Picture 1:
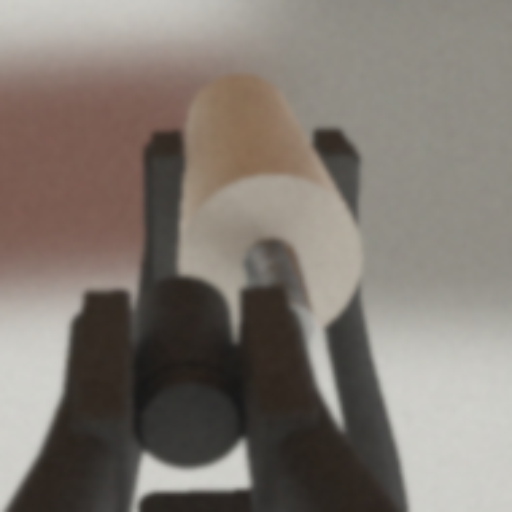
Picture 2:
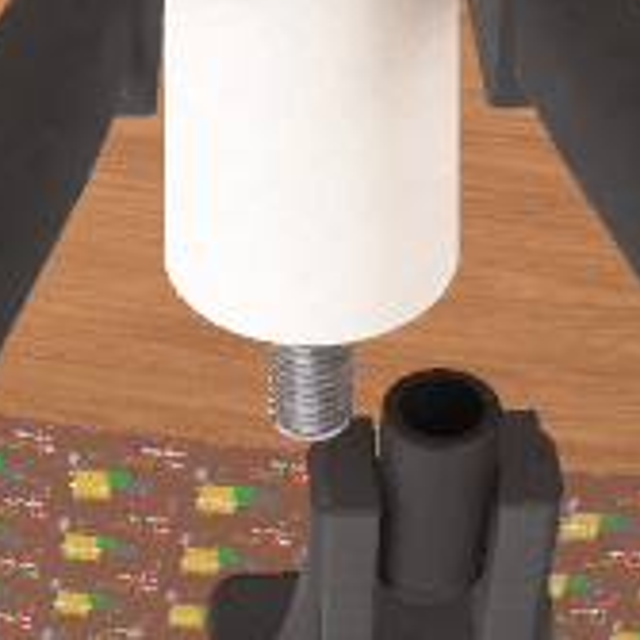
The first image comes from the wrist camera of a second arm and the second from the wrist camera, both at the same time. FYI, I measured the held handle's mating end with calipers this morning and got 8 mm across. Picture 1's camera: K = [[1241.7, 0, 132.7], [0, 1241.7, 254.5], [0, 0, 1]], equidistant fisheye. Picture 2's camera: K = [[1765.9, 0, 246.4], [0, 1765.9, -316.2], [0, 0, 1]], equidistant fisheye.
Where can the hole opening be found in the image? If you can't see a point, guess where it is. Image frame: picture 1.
[182, 318]
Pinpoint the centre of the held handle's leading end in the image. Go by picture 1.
[285, 330]
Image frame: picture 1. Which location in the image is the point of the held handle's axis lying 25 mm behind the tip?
[268, 251]
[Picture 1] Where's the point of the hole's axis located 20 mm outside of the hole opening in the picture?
[178, 254]
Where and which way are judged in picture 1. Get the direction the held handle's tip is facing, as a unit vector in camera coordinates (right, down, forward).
[-0.01, 0.39, -0.92]
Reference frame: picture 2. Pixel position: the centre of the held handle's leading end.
[311, 413]
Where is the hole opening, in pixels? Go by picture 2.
[441, 407]
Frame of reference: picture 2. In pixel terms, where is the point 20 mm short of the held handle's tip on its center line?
[311, 256]
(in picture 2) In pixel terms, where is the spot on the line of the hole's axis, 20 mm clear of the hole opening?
[453, 254]
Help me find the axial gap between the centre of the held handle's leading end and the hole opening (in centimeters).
0.3
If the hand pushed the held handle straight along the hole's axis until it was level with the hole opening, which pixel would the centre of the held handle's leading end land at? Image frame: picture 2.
[310, 434]
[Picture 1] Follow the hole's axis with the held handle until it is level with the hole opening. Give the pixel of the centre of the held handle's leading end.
[288, 340]
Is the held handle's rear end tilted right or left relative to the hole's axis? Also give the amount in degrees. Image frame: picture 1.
0.5° right
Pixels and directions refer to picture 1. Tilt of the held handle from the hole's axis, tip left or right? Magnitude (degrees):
0.5° left
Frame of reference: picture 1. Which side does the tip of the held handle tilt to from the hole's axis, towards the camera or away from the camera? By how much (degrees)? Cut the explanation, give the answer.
0.2° away
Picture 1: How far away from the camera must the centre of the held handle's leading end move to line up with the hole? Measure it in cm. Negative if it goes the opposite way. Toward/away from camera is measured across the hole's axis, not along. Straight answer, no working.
-0.5
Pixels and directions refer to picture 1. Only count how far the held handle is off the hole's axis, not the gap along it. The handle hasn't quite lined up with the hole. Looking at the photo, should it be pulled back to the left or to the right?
It should be pulled back to the left.
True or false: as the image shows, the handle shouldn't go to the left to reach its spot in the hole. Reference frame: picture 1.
False
